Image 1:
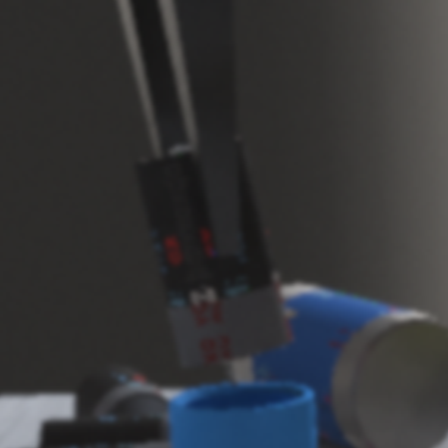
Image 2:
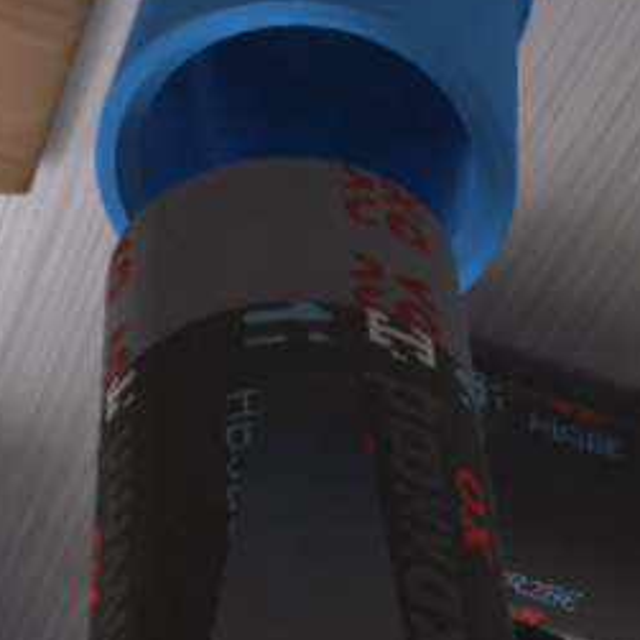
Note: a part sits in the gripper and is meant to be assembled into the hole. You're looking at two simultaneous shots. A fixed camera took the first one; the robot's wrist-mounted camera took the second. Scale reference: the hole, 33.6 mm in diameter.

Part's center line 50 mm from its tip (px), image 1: [197, 186]
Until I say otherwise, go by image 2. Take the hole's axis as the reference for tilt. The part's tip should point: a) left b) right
b
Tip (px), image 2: [281, 286]
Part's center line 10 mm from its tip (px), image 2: [286, 365]
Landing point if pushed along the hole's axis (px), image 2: [294, 212]
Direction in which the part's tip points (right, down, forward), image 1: [0.23, 0.97, 0.00]
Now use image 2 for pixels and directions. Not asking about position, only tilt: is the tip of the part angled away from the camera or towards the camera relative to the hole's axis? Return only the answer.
Towards
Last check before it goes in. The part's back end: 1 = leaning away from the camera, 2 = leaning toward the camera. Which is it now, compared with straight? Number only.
1
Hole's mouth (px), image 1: [240, 396]
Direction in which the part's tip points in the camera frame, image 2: [-0.05, -0.69, 0.72]
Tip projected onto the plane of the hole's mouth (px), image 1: [240, 394]
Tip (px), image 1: [237, 353]
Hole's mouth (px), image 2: [303, 183]
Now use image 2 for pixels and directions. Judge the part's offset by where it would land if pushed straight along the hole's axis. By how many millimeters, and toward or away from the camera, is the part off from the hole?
3.7 mm away from the camera.
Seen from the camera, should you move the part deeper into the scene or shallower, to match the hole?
Shallower
